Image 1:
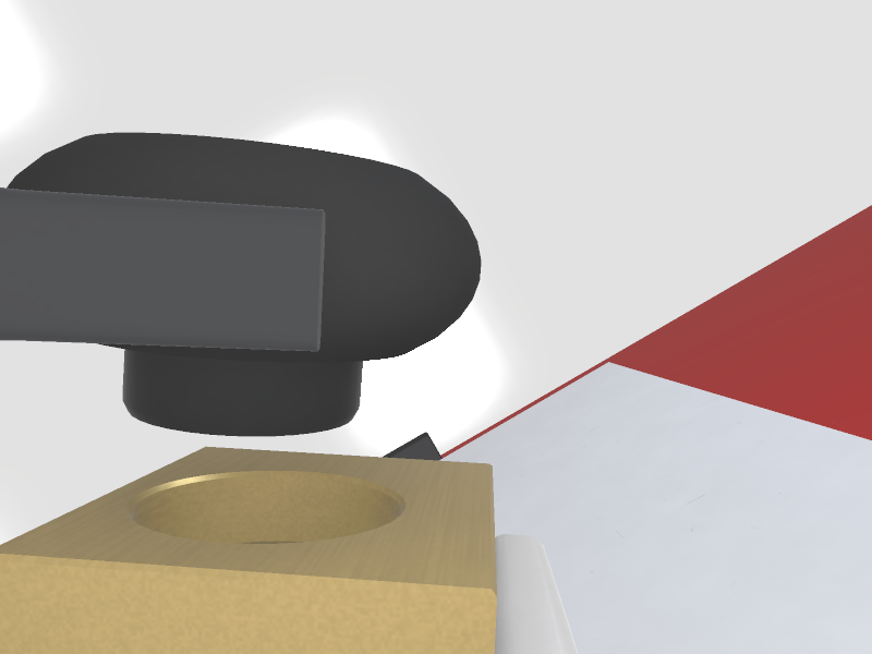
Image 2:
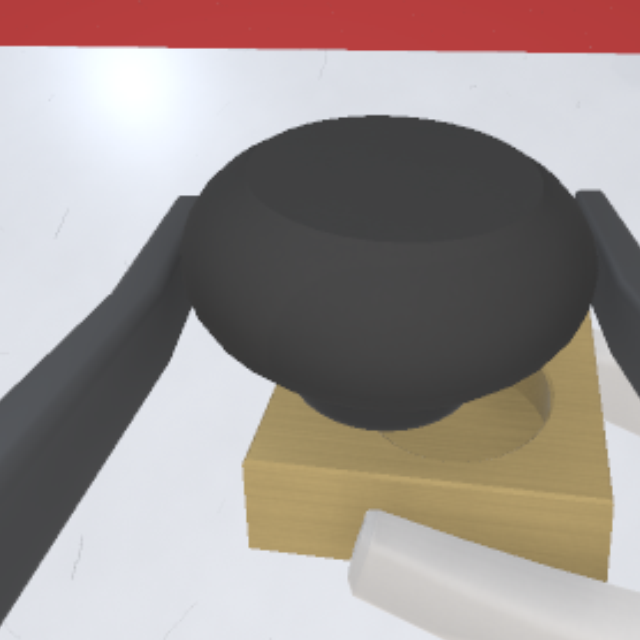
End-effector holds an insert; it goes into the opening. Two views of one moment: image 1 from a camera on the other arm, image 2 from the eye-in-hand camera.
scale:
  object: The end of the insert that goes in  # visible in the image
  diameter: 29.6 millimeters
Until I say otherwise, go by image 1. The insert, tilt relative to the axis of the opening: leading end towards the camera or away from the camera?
Away
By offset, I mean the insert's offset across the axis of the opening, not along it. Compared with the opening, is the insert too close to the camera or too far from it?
Too far
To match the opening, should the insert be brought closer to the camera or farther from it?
Closer
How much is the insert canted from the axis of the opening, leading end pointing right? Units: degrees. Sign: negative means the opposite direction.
-1
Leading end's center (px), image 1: [245, 409]
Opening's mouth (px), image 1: [271, 500]
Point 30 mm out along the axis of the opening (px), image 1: [282, 241]
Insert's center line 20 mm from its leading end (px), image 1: [254, 256]
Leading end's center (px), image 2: [383, 362]
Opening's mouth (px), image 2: [455, 384]
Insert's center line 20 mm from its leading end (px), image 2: [390, 242]
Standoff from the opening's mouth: 8.8 mm
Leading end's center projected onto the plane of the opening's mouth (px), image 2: [384, 410]
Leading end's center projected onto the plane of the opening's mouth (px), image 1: [242, 476]
